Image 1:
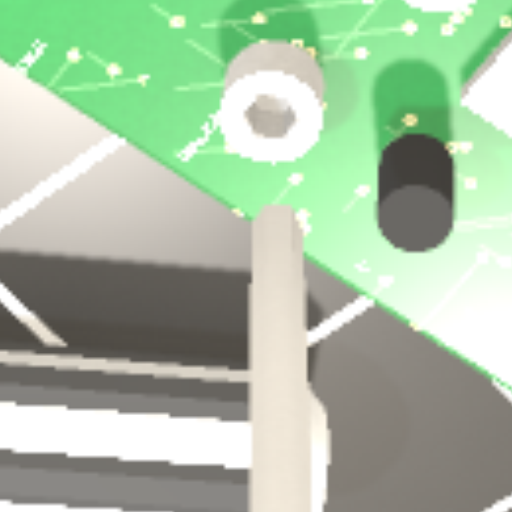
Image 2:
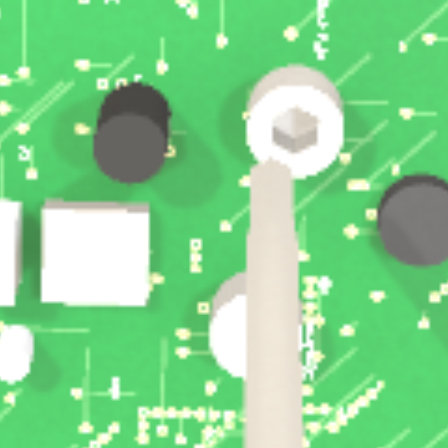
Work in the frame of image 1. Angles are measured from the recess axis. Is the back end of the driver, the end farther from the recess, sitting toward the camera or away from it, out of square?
Toward the camera
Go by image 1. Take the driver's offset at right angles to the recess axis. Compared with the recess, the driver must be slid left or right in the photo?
Left
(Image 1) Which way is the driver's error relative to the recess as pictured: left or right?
Right
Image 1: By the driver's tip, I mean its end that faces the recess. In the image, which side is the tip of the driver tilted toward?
Left
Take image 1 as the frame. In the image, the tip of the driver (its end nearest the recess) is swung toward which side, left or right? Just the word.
left
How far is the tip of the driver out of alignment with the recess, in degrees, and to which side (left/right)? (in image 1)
3 degrees, left
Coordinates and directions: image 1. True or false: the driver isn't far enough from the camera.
False
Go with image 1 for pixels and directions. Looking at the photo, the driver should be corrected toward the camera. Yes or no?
Yes
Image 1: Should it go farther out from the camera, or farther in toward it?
Farther in toward the camera, 1.5 mm.
